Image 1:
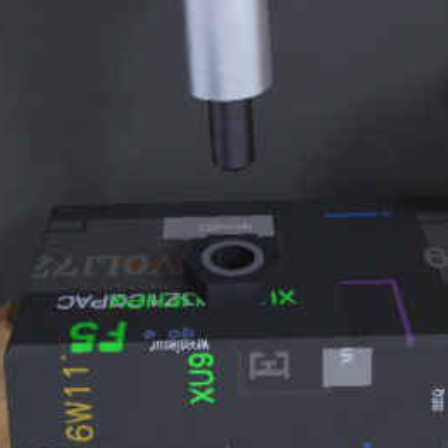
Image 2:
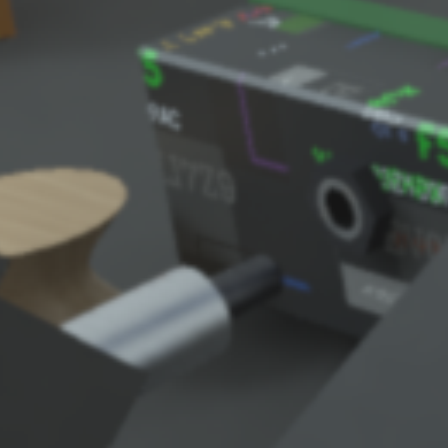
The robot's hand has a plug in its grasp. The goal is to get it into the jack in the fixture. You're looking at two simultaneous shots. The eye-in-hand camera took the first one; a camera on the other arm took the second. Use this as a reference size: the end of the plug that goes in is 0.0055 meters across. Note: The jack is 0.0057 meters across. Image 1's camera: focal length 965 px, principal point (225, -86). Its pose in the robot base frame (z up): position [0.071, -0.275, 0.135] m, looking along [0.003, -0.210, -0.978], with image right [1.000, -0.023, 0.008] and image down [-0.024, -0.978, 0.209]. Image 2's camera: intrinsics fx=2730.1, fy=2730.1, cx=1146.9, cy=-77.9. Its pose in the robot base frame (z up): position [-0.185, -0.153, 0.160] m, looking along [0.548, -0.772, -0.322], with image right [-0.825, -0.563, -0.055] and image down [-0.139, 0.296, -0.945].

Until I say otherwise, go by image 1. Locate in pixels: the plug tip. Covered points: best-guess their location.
(234, 164)
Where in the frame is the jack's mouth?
(232, 257)
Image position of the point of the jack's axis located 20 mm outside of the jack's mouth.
(229, 107)
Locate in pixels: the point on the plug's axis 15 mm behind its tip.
(226, 52)
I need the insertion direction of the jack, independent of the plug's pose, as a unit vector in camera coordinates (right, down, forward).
[0.02, 0.98, 0.21]
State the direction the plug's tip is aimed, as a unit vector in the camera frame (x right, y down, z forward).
[0.07, 0.98, 0.21]
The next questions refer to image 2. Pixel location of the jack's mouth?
(340, 208)
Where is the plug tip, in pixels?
(272, 273)
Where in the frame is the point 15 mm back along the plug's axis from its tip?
(169, 326)
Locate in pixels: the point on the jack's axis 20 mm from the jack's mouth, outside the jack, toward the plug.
(202, 274)
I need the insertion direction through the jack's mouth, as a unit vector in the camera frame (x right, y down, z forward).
[0.56, -0.30, 0.77]
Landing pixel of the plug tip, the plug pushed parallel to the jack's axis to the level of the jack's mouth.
(342, 238)
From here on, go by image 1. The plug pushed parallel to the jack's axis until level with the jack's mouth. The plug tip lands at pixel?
(235, 239)
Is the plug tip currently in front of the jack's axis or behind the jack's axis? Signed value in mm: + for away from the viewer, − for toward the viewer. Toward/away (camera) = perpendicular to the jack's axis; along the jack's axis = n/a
4.1
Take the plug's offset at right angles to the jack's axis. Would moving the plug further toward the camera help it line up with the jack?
Yes
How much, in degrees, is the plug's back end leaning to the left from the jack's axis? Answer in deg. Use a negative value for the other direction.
3
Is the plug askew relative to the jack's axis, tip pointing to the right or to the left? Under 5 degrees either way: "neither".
neither
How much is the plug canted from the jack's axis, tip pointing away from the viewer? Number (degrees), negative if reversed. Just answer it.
0
